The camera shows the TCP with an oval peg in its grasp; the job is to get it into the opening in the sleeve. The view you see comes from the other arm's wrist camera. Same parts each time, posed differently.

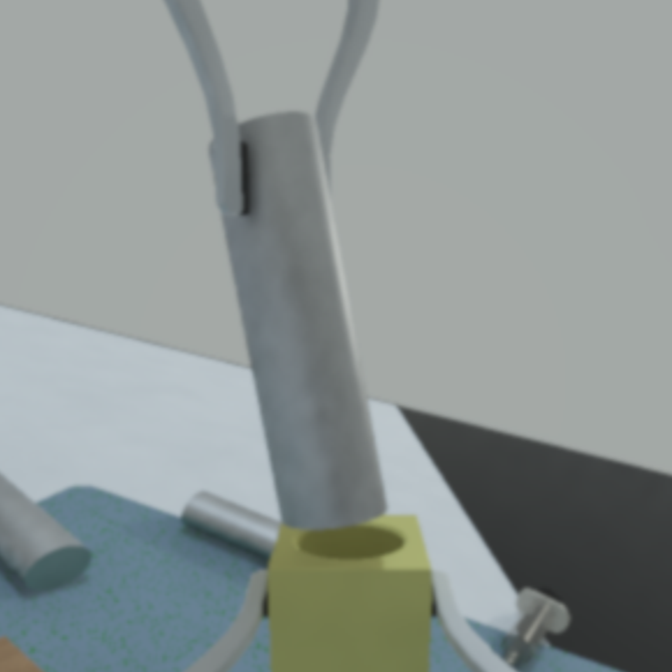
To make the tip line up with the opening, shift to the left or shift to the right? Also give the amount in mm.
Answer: Right, 4.8 mm
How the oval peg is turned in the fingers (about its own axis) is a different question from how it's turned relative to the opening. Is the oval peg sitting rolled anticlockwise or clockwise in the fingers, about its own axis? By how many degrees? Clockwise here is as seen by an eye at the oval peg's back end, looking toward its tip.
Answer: Anticlockwise, 14 degrees
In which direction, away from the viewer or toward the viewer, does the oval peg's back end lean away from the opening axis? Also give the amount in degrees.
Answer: Away, 8 degrees
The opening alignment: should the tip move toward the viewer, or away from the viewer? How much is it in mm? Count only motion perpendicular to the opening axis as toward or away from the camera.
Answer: Away, 10.6 mm
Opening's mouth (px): (350, 538)
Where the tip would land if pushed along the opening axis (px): (333, 556)
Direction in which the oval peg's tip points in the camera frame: [0.18, 0.98, 0.05]
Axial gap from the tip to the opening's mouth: 12.6 mm

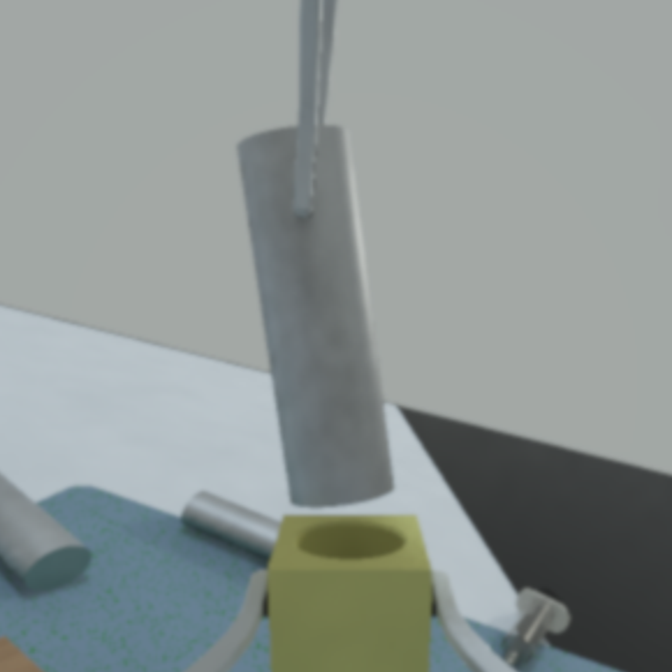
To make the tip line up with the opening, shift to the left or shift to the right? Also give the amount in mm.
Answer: Right, 2.3 mm
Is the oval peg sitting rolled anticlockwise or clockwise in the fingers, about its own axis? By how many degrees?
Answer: Anticlockwise, 1 degree
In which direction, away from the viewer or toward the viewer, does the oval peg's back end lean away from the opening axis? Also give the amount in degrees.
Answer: Away, 5 degrees
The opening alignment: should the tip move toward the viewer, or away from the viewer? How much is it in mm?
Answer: Toward, 4.5 mm
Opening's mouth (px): (350, 538)
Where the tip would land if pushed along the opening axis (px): (342, 531)
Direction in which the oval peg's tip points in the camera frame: [0.13, 0.99, 0.11]
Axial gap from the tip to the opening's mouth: 12.4 mm

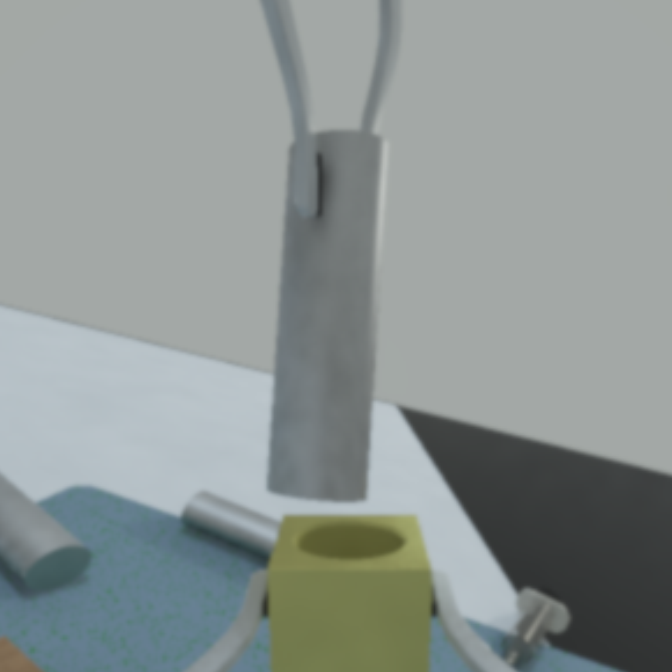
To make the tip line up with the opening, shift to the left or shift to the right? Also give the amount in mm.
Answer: Right, 10.2 mm
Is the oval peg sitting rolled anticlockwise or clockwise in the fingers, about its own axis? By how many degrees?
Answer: 0 degrees
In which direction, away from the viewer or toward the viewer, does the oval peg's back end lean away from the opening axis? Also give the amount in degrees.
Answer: Away, 13 degrees
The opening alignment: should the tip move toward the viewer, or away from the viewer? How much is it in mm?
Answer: Toward, 0.5 mm
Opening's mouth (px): (350, 538)
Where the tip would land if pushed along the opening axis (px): (316, 538)
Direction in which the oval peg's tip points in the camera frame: [-0.06, 1.00, -0.05]
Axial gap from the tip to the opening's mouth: 14.3 mm

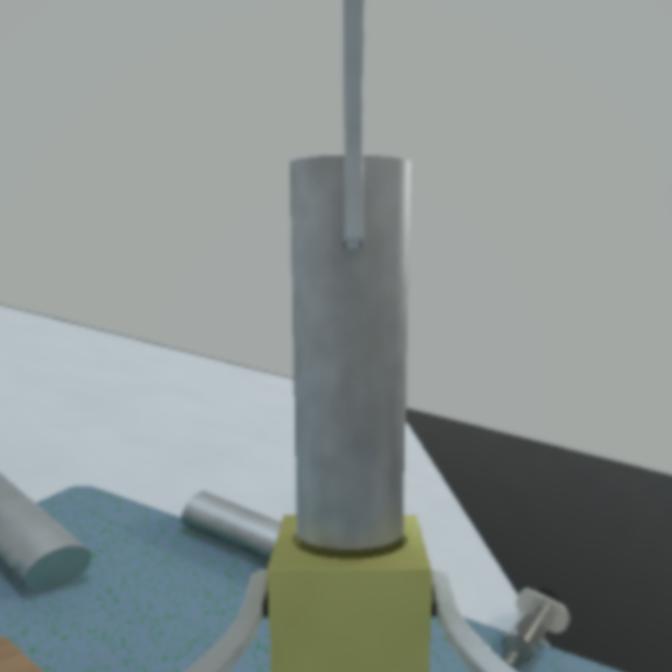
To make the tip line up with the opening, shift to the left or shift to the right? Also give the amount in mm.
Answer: 0.0 mm
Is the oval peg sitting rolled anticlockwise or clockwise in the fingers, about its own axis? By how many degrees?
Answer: 0 degrees
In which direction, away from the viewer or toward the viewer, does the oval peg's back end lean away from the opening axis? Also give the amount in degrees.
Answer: 0 degrees
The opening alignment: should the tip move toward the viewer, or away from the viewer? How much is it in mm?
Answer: 0.0 mm
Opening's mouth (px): (350, 538)
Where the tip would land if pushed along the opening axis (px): (350, 538)
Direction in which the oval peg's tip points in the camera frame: [0.00, 0.98, 0.19]
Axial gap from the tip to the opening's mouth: 2.5 mm

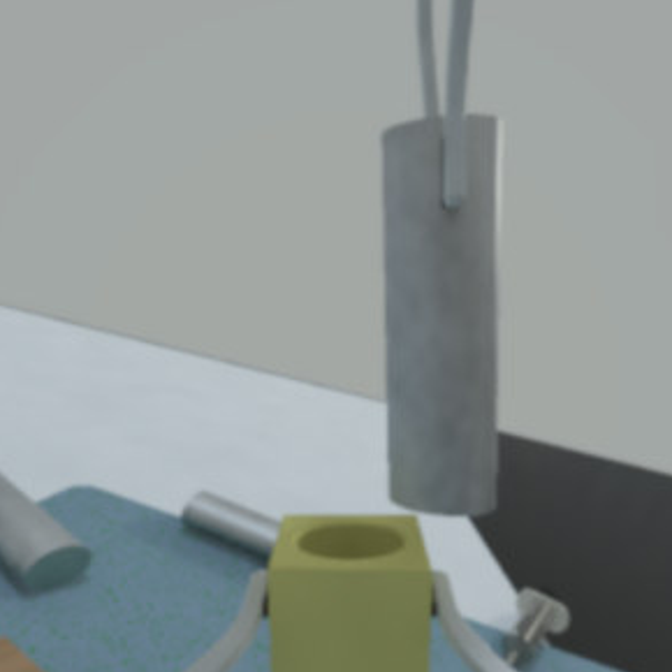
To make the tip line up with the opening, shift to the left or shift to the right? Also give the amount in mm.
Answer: Left, 27.0 mm
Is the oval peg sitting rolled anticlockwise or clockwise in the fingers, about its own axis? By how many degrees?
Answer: Clockwise, 24 degrees
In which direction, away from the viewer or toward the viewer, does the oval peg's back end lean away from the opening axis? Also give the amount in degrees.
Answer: Away, 1 degree
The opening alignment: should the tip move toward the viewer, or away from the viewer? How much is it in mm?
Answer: Toward, 2.9 mm
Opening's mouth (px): (350, 538)
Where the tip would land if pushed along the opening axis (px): (439, 537)
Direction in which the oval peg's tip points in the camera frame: [0.03, 0.99, 0.16]
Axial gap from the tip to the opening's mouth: 12.0 mm

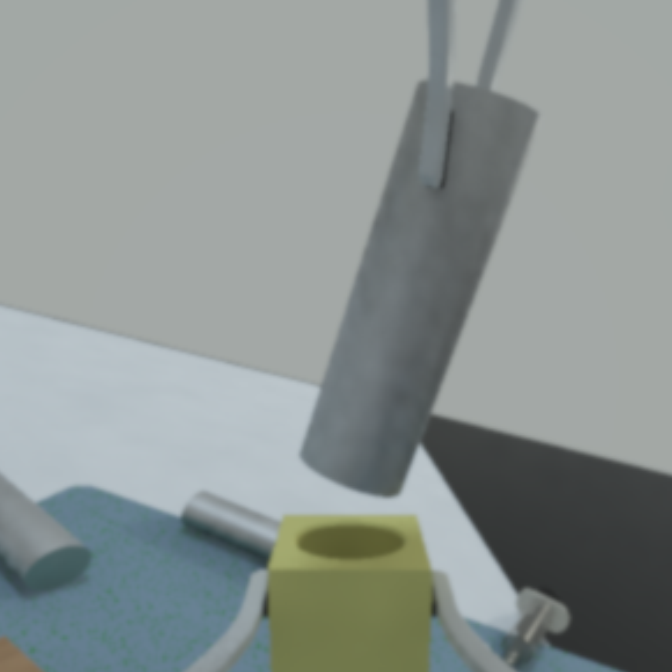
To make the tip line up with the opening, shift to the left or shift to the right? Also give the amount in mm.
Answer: 0.0 mm
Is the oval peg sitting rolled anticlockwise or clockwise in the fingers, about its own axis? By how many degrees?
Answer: Anticlockwise, 9 degrees
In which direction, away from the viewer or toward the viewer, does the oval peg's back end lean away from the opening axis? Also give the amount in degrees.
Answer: Toward, 4 degrees
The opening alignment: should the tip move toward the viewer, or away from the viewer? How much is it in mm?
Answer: Toward, 0.1 mm
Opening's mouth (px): (350, 538)
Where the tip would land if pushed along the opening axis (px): (349, 538)
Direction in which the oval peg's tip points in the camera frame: [-0.31, 0.92, 0.24]
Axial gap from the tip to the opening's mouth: 21.1 mm
